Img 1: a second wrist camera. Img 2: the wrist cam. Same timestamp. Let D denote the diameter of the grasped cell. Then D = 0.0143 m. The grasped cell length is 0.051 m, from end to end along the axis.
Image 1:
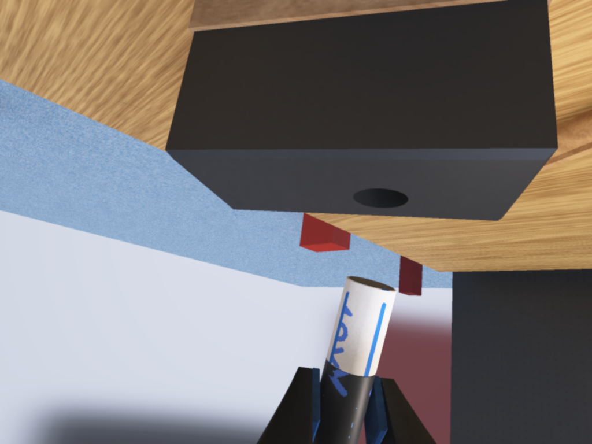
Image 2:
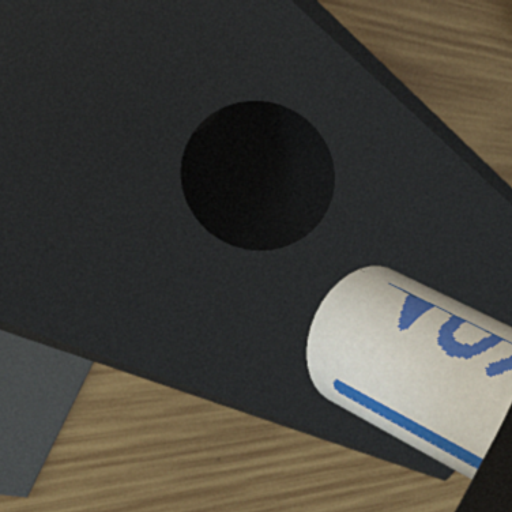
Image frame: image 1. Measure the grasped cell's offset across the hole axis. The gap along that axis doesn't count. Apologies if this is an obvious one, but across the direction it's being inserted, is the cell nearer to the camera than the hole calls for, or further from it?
nearer
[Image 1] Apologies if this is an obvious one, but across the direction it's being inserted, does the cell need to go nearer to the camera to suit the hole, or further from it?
further
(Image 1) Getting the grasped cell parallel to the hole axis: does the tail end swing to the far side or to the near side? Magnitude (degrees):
Near side, 16°
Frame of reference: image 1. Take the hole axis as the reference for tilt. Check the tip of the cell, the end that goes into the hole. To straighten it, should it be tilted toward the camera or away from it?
Away from it
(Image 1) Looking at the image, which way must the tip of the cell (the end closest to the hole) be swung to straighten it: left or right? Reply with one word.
left
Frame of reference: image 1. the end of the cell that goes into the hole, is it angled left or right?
right
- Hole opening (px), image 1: (380, 198)
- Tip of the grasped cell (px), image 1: (371, 282)
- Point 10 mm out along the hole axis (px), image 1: (378, 229)
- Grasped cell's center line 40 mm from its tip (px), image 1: (337, 418)
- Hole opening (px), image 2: (262, 180)
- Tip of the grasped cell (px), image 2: (362, 336)
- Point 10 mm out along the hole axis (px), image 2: (302, 223)
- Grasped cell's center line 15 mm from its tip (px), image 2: (481, 397)
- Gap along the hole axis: 26.7 mm
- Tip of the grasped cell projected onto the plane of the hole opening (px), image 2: (249, 209)
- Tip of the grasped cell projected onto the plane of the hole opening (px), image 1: (377, 194)
